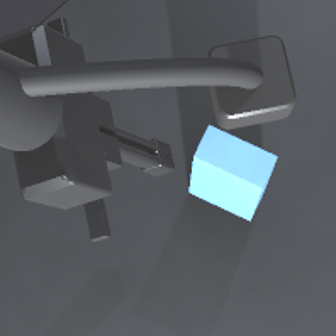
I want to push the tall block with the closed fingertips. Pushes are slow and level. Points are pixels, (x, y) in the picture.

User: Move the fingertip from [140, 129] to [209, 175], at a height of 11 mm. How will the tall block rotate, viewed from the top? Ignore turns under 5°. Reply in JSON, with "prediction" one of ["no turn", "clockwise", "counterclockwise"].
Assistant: {"prediction": "no turn"}
